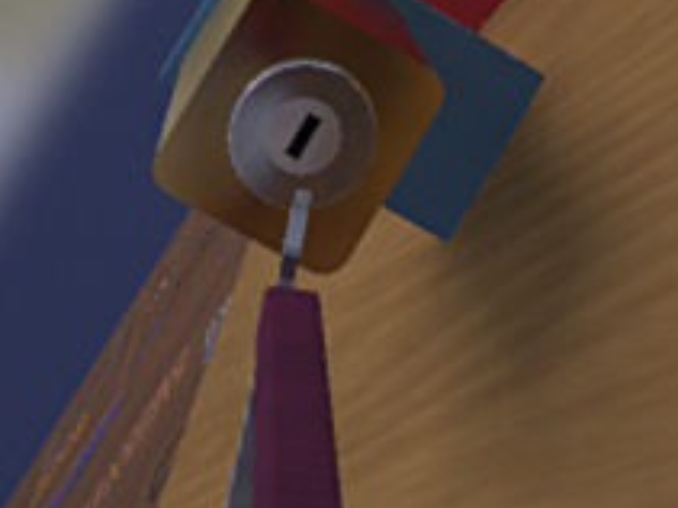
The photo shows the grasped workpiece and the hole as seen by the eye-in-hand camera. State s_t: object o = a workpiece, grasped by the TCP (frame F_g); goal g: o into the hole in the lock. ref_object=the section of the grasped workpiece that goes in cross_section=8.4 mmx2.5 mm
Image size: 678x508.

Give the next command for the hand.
Swing the workpiece's back end 15° right and 28° closer to the camera, pivoting on its tip. Turn it 20° clockwise, as seen from its back end. Move the workpiece 1.1 mm right and 2.4 mm closer to the camera. Then guide it straight in.
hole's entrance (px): x=303, y=136
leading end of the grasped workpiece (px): x=302, y=195
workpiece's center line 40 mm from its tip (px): x=245, y=481
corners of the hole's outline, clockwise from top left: x=308, y=111, x=322, y=119, x=297, y=161, x=283, y=153
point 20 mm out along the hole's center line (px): x=308, y=187
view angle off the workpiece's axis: 56°
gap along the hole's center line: 17.3 mm
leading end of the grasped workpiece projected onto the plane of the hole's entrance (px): x=298, y=149
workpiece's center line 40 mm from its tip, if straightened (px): x=318, y=359
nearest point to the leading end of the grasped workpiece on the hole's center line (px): x=308, y=179
